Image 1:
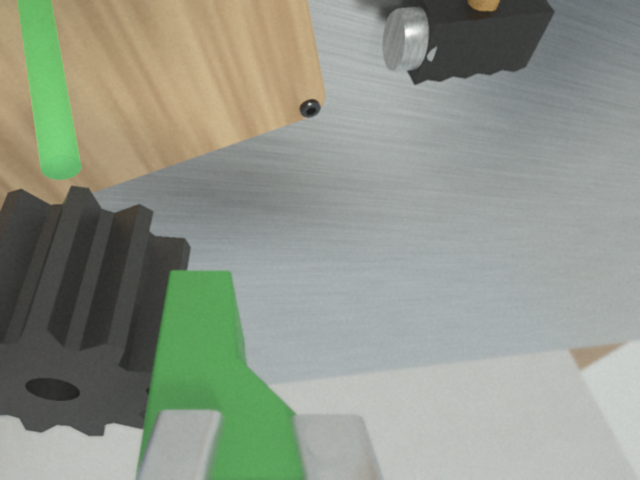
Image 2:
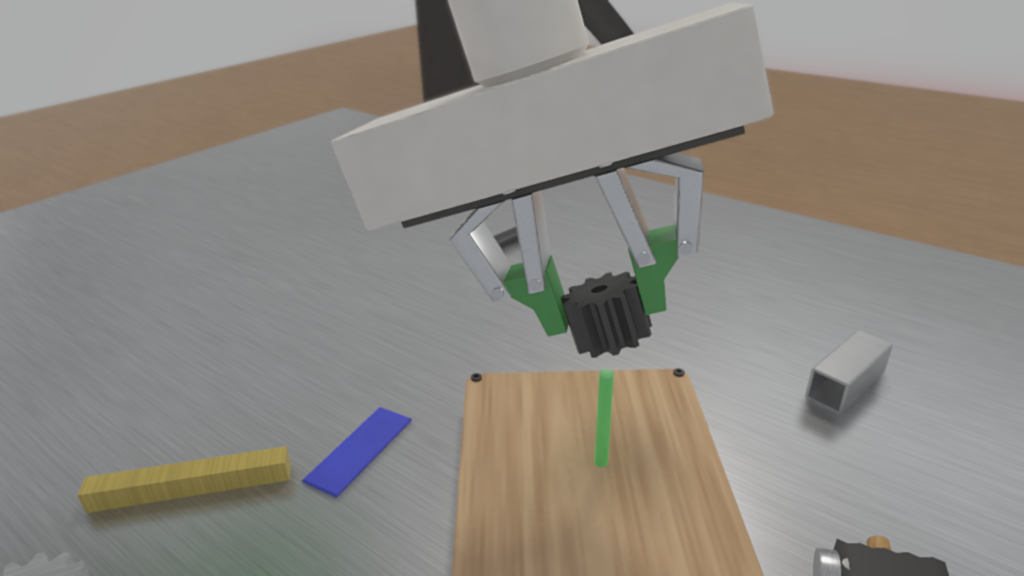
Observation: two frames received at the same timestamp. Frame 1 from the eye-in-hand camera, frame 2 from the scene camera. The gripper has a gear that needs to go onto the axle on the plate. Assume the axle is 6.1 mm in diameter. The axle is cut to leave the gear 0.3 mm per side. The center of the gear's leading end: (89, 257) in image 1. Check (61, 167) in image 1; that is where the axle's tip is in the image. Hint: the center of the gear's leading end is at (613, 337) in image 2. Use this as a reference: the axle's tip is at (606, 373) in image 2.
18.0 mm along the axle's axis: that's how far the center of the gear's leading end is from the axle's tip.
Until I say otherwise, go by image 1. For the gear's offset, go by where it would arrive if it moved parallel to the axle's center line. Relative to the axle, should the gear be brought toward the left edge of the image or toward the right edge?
It should be brought toward the left edge.
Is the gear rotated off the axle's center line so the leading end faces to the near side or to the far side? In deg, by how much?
4° to the far side
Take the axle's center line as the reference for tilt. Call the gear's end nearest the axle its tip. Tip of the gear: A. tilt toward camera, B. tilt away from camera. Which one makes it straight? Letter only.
A
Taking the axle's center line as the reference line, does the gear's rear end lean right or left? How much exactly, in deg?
19° left
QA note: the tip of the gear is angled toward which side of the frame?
Right
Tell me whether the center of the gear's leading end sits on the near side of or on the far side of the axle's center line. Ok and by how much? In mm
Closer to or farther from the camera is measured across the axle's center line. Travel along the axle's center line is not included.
0.5 mm to the near side
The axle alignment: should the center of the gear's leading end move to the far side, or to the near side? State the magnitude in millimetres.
0.5 mm to the far side
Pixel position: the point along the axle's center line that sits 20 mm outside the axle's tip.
(78, 272)
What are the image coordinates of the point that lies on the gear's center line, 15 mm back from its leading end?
(64, 346)
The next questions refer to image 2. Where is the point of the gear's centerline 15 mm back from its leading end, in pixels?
(603, 303)
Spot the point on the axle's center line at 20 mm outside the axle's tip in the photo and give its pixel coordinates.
(609, 332)
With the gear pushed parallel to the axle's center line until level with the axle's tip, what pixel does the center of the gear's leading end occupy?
(611, 373)
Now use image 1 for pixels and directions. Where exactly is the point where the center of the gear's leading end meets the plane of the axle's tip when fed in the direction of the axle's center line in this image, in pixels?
(73, 164)
